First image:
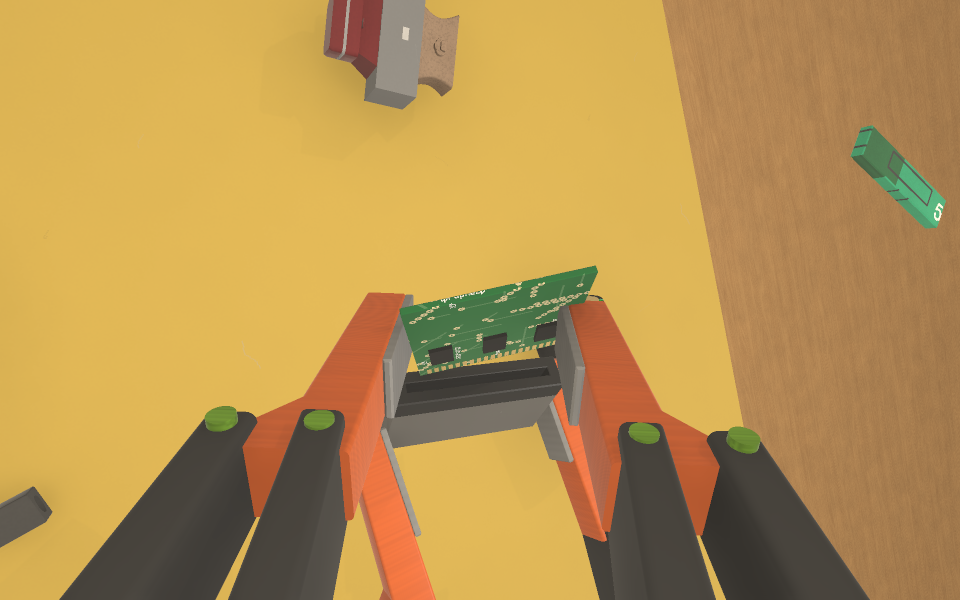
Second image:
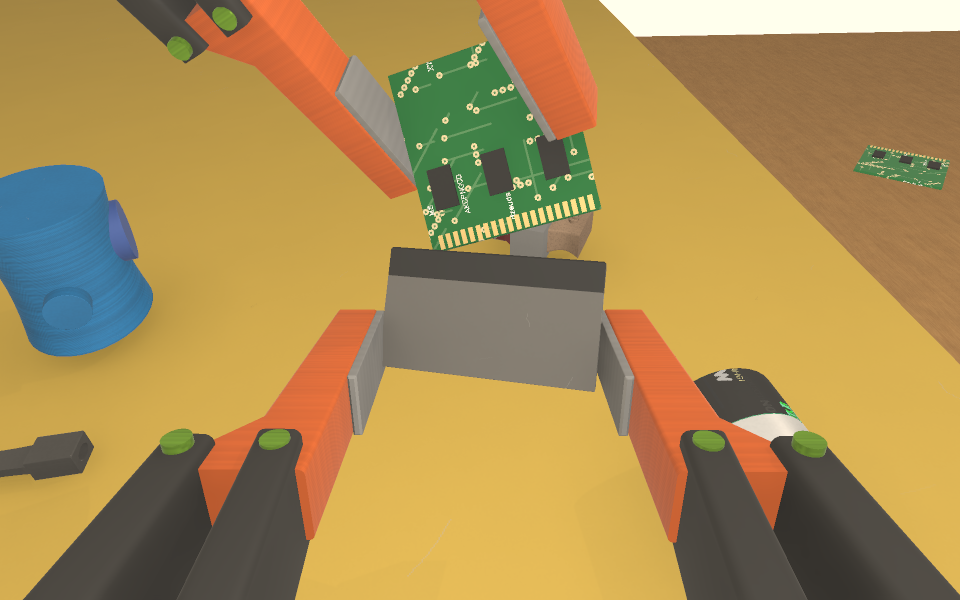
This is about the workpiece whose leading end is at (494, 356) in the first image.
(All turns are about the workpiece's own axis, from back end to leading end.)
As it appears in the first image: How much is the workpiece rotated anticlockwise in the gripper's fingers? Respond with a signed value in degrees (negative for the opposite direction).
16

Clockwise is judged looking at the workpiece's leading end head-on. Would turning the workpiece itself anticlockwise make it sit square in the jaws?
yes
